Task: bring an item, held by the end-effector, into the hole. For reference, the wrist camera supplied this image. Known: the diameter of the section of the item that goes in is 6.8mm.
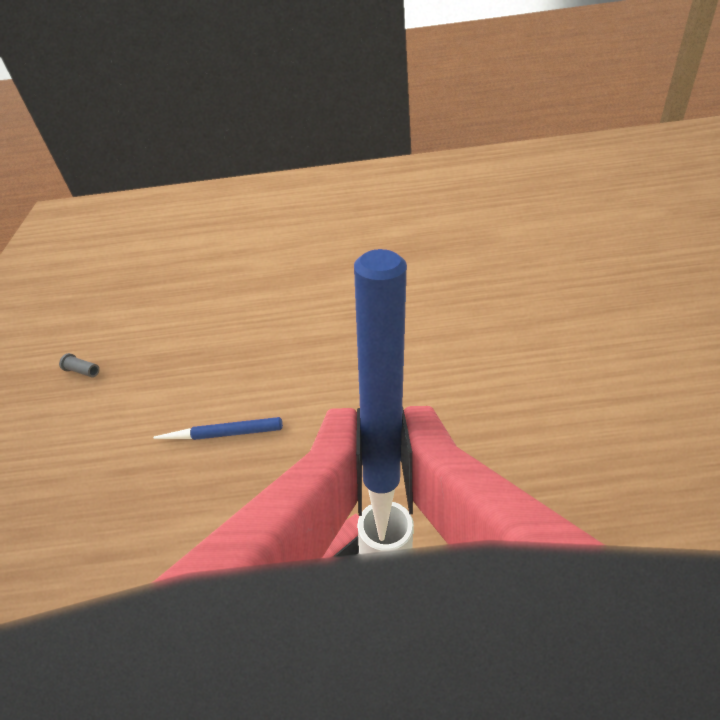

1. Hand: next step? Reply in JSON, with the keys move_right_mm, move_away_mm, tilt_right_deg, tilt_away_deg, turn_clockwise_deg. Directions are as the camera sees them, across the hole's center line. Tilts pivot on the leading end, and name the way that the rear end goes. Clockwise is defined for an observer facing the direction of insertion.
{"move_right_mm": 1.0, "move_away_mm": 10.9, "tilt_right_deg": 0, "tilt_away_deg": 0, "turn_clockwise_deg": 0}
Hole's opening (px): [385, 524]
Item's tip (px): [381, 538]
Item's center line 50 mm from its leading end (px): [381, 401]
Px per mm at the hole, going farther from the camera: 3.2
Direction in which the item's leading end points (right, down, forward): [0.01, 0.75, 0.66]
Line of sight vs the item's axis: 30 degrees
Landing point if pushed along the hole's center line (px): [381, 560]
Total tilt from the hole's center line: 0 degrees
